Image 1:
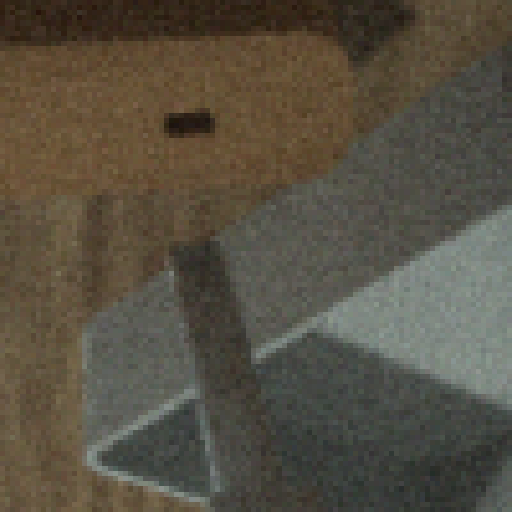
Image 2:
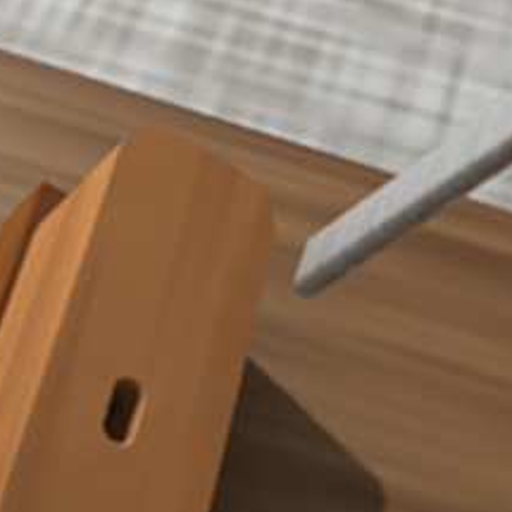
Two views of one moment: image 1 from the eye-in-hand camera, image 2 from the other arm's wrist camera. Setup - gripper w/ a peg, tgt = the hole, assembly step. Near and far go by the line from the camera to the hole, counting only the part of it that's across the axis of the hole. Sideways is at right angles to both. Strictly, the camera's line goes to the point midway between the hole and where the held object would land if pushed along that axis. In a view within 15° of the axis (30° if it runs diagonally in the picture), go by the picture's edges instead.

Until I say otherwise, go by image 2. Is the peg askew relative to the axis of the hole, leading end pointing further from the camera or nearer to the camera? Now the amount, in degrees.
Further, 4.7°
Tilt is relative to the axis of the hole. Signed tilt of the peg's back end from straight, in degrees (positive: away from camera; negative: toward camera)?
-4.7°
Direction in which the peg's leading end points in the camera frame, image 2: [-0.52, 0.42, 0.74]
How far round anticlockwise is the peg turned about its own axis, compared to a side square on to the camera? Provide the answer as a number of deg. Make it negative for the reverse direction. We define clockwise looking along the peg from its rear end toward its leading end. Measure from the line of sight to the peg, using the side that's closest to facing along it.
30.1
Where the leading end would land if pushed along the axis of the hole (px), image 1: [185, 122]
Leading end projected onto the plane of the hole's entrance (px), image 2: [127, 408]
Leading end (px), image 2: [311, 268]
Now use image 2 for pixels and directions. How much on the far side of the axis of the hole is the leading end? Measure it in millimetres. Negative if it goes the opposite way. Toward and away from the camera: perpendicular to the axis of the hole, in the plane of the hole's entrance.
0.6
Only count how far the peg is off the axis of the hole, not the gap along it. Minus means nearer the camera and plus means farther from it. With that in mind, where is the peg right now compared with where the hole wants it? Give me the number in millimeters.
+0.6 mm
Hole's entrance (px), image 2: [124, 410]
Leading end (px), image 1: [194, 250]
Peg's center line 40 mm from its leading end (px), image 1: [241, 448]
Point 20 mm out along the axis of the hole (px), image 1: [194, 184]
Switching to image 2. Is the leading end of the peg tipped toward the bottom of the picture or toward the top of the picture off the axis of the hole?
Up
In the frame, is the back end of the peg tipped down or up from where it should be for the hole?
down
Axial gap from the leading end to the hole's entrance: 39.1 mm
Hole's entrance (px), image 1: [189, 124]
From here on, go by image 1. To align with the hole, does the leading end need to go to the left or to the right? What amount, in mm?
Right, 0.5 mm
